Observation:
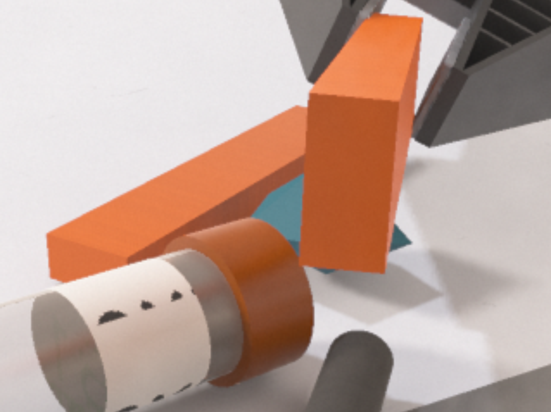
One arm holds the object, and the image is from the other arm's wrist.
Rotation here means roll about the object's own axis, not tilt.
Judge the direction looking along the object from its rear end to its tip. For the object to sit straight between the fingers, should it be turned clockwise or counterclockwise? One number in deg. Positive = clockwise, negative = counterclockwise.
-23
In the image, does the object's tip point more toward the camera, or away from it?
toward
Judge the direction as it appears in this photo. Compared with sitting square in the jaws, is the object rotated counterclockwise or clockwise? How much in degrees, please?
counterclockwise, 23 degrees
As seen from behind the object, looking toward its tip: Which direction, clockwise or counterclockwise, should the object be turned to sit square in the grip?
counterclockwise
